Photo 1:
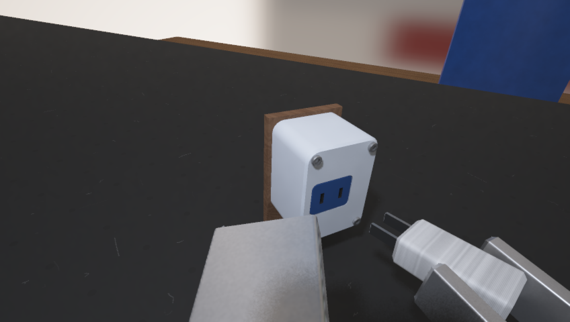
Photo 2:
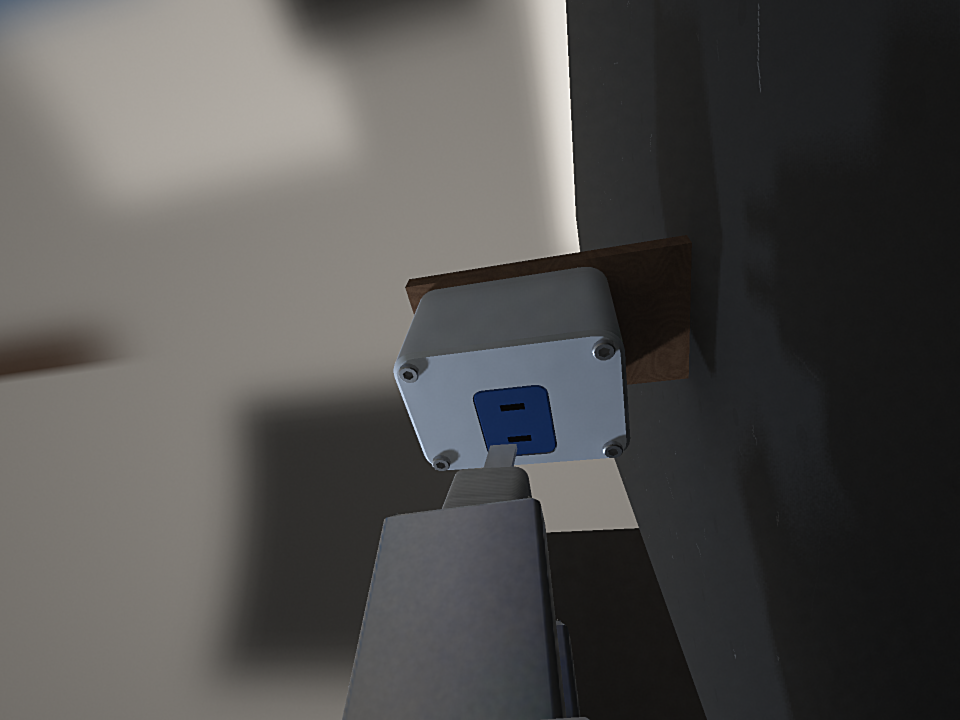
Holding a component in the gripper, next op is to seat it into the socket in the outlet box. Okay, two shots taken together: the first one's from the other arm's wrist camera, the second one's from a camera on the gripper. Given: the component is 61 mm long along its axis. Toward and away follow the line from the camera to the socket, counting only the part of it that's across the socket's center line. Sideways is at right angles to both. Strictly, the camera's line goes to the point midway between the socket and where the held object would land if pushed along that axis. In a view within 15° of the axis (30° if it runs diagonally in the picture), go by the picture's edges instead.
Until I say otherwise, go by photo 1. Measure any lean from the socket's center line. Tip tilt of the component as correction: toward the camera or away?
As correction, the tip should be tilted 8° away from the camera.

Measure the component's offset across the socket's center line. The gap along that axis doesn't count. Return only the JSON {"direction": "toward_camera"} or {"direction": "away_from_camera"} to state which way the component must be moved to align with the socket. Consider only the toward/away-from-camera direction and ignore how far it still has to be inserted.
{"direction": "toward_camera"}

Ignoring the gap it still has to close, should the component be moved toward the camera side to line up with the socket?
Yes

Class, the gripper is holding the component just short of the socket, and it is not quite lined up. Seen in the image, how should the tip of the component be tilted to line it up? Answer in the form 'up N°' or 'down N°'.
up 12°

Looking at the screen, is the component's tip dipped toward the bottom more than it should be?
Yes

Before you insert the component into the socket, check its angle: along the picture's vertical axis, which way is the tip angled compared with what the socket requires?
Down

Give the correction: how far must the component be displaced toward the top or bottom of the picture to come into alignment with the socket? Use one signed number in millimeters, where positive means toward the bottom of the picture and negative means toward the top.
+6.8 mm

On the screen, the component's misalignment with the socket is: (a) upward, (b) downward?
(a) upward

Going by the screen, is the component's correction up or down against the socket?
The correction is down on the screen.
